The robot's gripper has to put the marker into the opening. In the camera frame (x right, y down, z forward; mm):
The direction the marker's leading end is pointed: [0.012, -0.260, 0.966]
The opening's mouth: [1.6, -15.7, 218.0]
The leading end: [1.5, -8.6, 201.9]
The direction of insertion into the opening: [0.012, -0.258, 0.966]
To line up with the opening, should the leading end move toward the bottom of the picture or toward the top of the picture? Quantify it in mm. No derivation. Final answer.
up, 2.7 mm

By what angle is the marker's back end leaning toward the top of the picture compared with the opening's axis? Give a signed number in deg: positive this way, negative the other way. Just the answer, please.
0

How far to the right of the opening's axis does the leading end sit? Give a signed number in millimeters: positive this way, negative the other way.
0.1
